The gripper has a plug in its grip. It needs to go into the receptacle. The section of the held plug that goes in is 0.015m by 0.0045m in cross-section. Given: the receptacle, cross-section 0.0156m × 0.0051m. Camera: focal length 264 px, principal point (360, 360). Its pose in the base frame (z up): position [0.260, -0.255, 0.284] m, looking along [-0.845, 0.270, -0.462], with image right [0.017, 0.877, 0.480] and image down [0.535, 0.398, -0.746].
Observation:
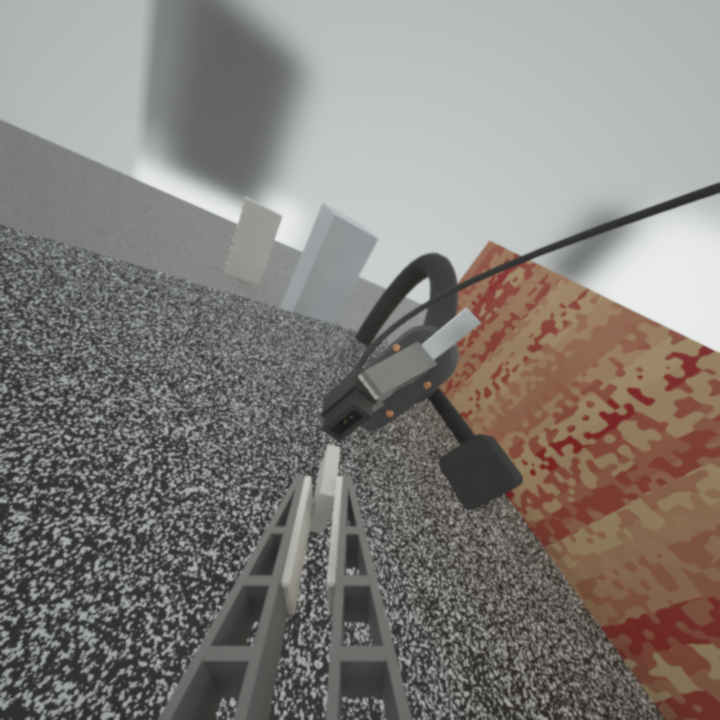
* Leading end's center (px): (328, 460)
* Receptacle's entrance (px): (346, 423)
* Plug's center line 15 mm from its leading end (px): (323, 497)
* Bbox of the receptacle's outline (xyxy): [329, 409, 363, 436]
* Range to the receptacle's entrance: 11.1 cm
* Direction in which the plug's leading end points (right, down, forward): [0.00, -0.41, 0.91]
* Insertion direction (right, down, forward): [0.05, -0.49, 0.87]
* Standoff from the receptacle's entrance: 17 mm
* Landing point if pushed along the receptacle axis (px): (335, 427)
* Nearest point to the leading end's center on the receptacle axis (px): (341, 456)
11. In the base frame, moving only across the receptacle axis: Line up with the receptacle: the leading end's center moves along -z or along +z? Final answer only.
+z
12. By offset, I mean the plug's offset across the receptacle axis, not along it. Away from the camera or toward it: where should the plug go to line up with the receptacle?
Toward it
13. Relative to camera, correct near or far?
Near
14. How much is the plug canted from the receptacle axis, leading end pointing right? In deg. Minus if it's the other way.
-2
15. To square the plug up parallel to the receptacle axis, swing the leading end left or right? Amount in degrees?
2° right
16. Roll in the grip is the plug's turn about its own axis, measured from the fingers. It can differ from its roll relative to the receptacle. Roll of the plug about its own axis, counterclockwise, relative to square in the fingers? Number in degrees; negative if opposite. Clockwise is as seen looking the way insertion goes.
-17
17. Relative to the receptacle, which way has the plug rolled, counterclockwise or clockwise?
Counterclockwise
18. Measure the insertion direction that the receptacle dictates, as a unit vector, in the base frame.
[-1.00, 0.09, -0.01]
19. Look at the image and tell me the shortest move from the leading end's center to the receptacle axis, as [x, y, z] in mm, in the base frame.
[0.2, 2.9, 4.3]
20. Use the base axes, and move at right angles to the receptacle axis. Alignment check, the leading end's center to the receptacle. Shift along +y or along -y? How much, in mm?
3 mm +y
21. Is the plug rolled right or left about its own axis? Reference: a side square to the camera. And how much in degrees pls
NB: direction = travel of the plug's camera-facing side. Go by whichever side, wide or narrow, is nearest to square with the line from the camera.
9° right
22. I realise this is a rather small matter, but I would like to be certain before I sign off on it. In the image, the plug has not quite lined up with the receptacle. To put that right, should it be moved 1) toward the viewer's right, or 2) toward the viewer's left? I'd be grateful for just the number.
1
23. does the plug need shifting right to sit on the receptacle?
yes
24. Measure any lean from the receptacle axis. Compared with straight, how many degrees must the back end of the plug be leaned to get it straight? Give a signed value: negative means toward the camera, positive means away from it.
+6°
